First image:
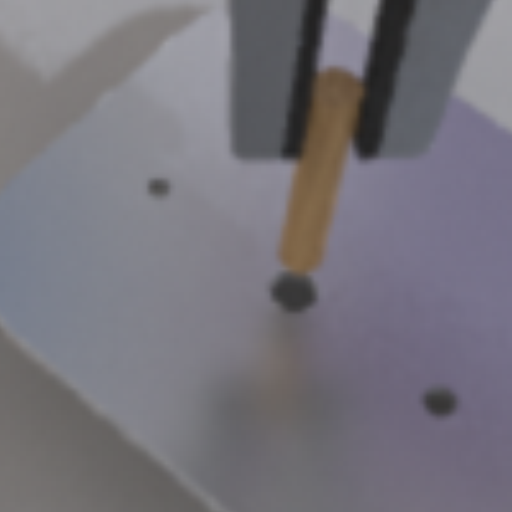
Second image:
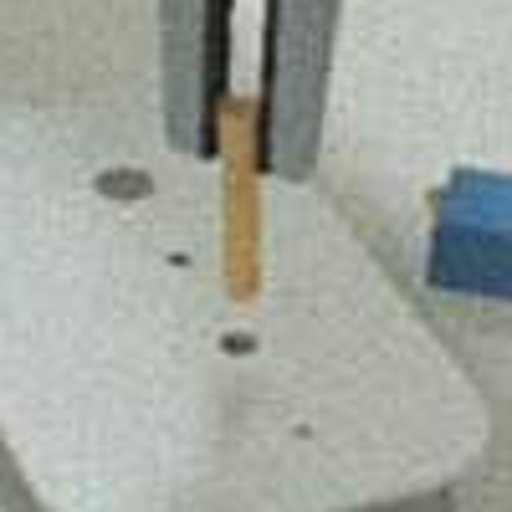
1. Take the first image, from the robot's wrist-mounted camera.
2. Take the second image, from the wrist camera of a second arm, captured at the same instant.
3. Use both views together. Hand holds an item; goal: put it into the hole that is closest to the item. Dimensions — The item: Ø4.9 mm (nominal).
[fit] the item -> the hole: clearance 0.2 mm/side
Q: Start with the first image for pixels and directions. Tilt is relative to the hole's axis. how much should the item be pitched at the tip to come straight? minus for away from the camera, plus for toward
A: -4.2°
